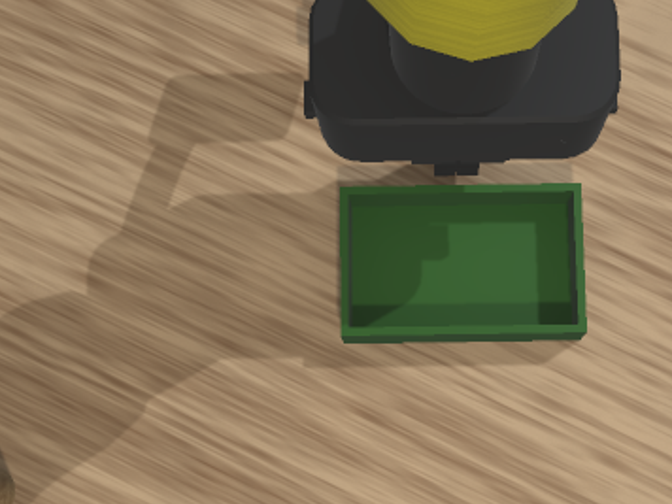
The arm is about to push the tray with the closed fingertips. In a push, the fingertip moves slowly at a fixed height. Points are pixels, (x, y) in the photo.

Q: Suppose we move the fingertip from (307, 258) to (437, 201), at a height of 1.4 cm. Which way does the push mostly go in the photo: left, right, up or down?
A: right

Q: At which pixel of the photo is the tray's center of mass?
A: (461, 266)

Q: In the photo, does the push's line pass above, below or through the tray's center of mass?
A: Above it

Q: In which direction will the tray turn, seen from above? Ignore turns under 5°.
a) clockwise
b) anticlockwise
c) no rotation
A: a
